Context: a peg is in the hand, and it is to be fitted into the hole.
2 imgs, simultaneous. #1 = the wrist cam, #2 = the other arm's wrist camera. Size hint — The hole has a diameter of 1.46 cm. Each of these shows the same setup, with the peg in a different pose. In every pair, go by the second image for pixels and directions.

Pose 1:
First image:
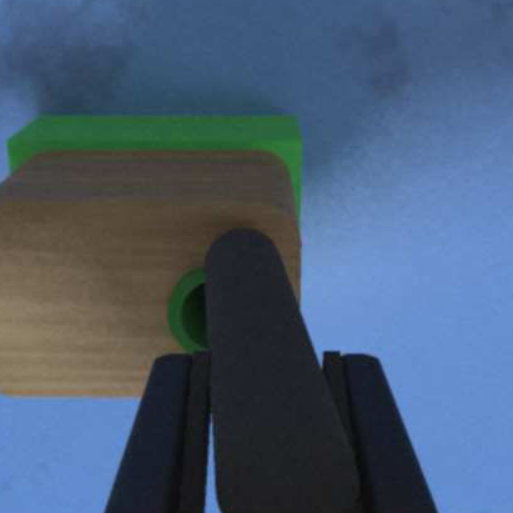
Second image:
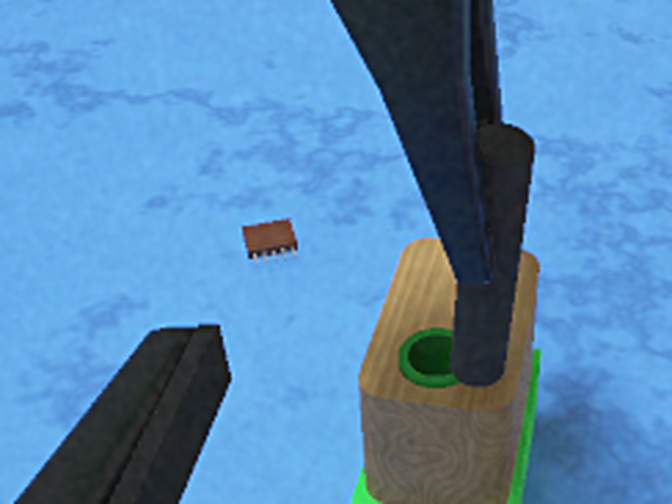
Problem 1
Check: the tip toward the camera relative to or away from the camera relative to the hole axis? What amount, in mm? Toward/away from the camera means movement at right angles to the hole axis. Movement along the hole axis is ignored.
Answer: Toward, 6.0 mm
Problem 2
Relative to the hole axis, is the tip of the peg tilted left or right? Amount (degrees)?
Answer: Left, 3°
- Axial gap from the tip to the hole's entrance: 1.8 mm

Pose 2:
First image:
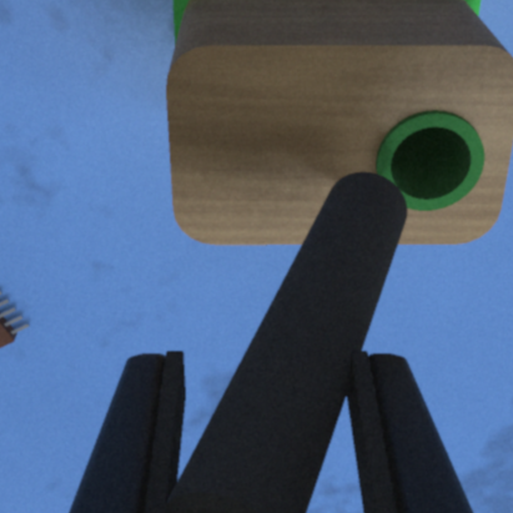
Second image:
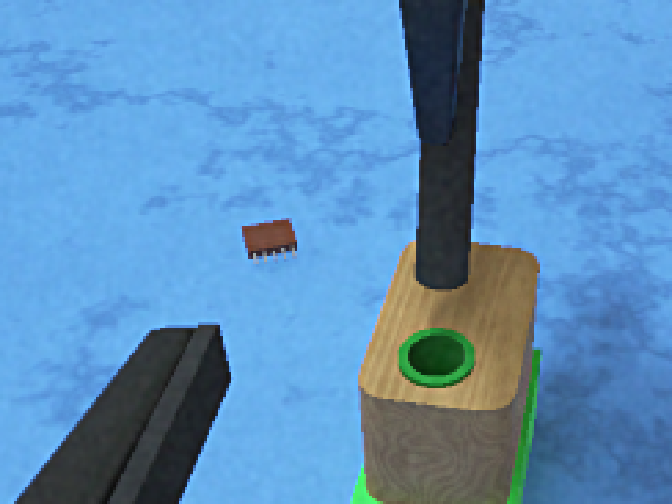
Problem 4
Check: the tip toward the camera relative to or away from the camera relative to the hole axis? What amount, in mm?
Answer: Away, 12.9 mm
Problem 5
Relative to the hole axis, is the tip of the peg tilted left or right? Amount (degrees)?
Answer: Left, 2°
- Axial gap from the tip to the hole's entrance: 13.3 mm
